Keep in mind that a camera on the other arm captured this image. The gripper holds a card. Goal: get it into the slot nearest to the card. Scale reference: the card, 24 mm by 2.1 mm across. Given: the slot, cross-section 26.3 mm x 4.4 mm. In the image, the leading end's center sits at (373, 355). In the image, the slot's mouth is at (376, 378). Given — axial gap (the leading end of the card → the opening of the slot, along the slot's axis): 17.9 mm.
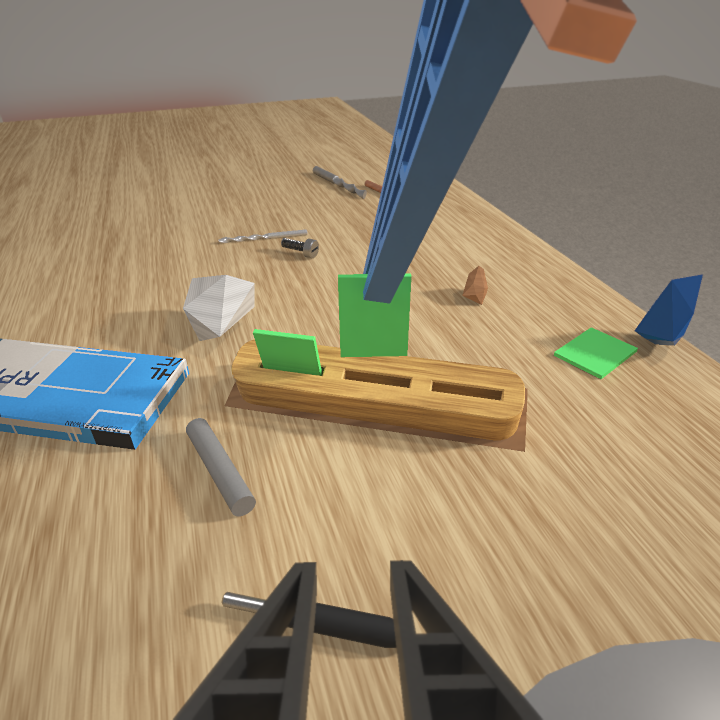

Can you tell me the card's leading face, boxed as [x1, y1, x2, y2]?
[340, 353, 407, 357]
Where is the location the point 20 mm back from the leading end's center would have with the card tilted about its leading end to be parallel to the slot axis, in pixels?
(371, 316)
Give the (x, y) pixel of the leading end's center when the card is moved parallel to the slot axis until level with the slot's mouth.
(375, 385)
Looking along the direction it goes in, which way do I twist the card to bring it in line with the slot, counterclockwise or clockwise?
Twist it 14° clockwise.
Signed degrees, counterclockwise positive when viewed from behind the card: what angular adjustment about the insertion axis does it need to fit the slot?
-14
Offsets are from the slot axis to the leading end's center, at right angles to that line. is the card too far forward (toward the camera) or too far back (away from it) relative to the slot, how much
too far forward, 3.4 mm
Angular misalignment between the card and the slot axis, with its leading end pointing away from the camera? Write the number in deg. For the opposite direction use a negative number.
-15
